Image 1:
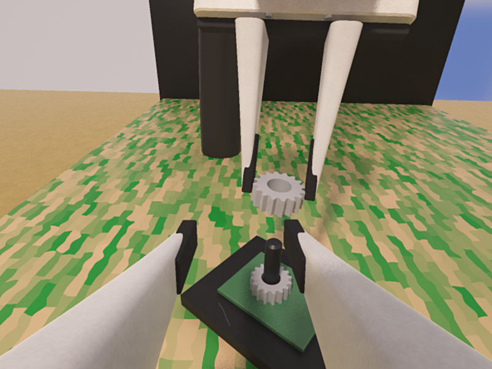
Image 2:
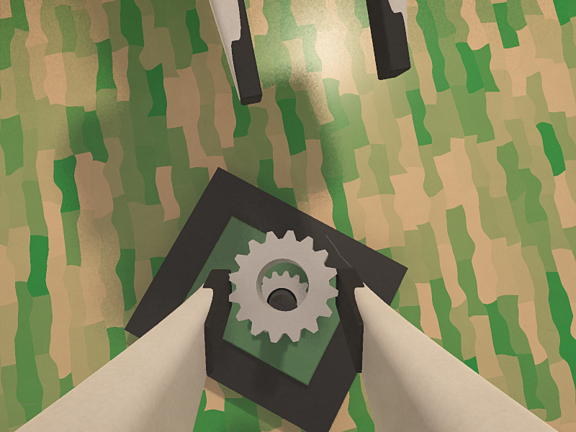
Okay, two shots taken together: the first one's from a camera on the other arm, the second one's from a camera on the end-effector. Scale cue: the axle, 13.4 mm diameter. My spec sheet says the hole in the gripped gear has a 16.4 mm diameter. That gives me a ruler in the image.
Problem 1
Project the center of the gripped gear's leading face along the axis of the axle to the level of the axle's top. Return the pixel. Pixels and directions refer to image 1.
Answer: [272, 251]
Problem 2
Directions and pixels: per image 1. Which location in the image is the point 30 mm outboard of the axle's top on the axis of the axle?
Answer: [276, 209]
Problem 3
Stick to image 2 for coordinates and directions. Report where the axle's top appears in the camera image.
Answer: [282, 309]
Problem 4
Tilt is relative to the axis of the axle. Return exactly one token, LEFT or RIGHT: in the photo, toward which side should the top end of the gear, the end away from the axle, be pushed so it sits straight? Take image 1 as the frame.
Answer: LEFT
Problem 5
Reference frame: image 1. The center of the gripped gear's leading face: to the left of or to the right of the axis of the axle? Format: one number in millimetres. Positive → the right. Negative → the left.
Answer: -0.8
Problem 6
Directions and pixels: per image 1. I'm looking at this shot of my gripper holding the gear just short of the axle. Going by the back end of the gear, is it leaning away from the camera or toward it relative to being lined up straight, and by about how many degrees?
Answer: Toward the camera, 5°
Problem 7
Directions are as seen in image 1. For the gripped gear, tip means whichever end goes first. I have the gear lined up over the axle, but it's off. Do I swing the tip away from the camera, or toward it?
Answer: Toward the camera.
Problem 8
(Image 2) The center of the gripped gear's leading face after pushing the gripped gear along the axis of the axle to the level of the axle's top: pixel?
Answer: [283, 283]
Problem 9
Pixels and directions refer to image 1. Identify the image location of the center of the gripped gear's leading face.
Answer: [276, 200]
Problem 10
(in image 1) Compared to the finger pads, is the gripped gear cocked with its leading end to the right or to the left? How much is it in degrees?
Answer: 5 deg left
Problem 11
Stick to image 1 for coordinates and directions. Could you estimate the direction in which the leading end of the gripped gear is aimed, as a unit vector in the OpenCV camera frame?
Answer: [-0.10, 0.84, 0.54]
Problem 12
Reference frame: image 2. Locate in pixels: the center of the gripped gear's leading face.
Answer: [285, 286]
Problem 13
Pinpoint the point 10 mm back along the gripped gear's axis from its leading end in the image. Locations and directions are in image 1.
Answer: [278, 188]
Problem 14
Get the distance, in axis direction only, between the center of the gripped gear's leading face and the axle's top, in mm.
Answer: 43.8
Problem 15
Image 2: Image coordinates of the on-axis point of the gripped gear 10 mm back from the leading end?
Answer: [283, 285]
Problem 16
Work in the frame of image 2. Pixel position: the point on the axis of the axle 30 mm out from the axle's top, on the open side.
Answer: [284, 317]
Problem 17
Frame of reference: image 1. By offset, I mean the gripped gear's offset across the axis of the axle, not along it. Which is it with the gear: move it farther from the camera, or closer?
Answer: Move it farther from the camera, 11.6 mm.
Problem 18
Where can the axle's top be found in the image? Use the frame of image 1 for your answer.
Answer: [274, 241]
